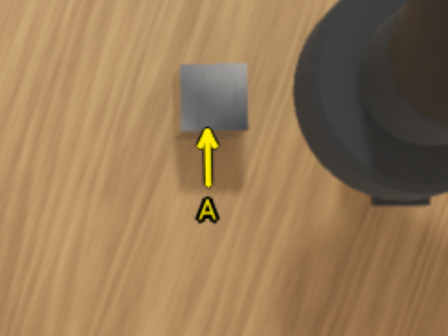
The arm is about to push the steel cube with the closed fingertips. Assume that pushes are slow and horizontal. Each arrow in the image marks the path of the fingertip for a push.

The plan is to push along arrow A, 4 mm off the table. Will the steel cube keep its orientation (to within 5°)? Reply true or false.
true
